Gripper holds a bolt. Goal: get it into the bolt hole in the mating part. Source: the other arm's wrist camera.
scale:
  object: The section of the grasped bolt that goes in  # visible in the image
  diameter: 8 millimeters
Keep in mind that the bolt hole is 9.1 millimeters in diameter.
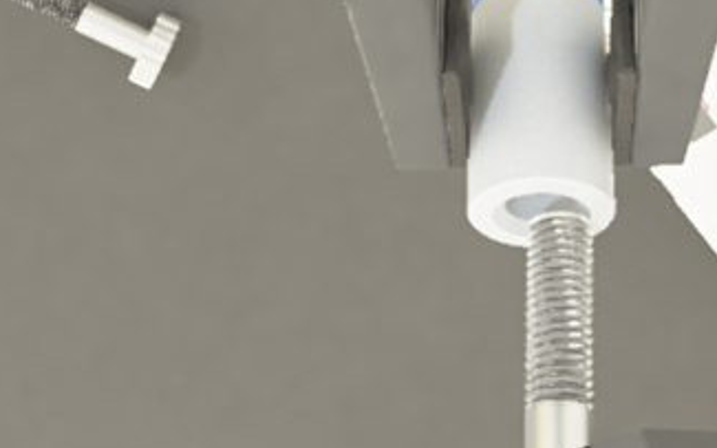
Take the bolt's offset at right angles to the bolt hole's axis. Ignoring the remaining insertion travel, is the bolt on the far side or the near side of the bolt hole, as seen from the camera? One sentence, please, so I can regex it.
It is on the far side.
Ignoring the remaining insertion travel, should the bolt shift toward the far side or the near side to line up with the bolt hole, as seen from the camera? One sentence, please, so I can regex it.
It should shift toward the near side.
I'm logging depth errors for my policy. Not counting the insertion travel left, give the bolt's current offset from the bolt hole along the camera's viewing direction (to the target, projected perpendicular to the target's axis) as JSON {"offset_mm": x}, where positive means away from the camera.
{"offset_mm": 1.4}
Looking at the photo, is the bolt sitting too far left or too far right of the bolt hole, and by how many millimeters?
Too far right, 2.3 mm
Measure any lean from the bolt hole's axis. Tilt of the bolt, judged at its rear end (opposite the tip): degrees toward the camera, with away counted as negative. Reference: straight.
-2.6°
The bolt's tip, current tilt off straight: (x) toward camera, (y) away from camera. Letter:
x
